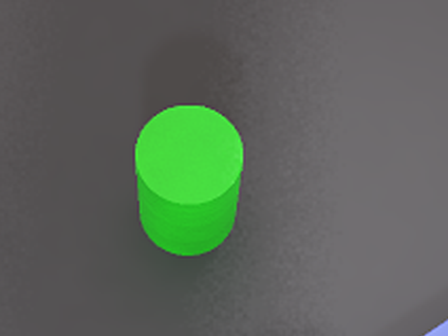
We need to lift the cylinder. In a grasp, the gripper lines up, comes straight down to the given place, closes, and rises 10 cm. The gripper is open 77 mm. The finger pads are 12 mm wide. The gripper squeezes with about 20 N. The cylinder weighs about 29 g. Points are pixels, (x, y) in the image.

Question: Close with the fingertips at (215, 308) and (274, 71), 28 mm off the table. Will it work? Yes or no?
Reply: No
